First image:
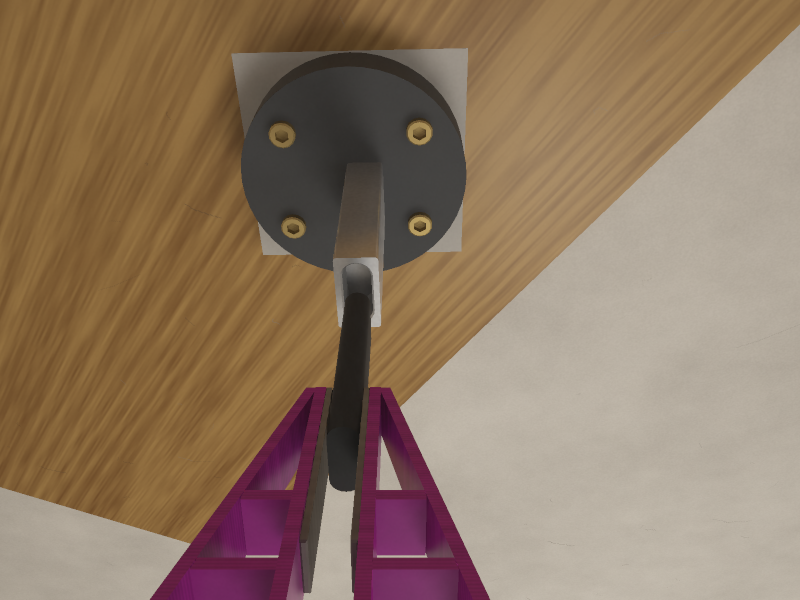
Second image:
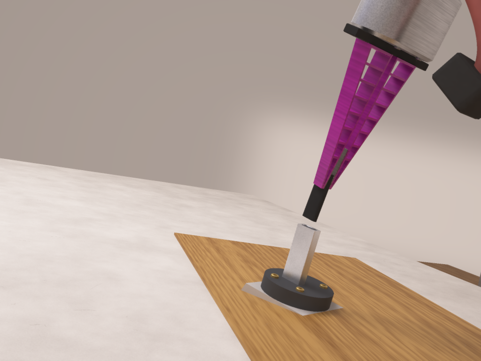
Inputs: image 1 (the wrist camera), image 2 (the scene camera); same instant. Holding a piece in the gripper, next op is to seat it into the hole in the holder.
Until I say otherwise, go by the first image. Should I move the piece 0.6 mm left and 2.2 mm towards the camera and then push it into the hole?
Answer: No. Swing the piece's back end 4.4° away from the camera, pivoting on its tip. Then make that move, and guide it straight in.
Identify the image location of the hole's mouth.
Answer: x=357, y=293
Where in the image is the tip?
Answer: x=358, y=321
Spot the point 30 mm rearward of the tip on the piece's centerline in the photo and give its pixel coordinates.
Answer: x=348, y=418
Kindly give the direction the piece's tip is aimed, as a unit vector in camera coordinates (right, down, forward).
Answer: [0.00, -0.51, 0.86]
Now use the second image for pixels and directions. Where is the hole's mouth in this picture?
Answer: x=309, y=227
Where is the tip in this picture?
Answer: x=309, y=218
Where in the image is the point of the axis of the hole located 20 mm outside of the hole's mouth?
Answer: x=316, y=203
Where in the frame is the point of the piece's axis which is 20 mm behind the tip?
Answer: x=318, y=195
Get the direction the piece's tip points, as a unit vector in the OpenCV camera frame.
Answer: [-0.32, 0.93, 0.19]
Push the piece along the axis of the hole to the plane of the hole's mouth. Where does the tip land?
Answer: x=306, y=226
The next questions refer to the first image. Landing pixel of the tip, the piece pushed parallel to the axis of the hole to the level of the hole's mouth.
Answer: x=359, y=302
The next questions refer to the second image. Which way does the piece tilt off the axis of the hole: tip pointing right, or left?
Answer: Left
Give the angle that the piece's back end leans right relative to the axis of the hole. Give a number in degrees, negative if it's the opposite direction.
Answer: +3.8
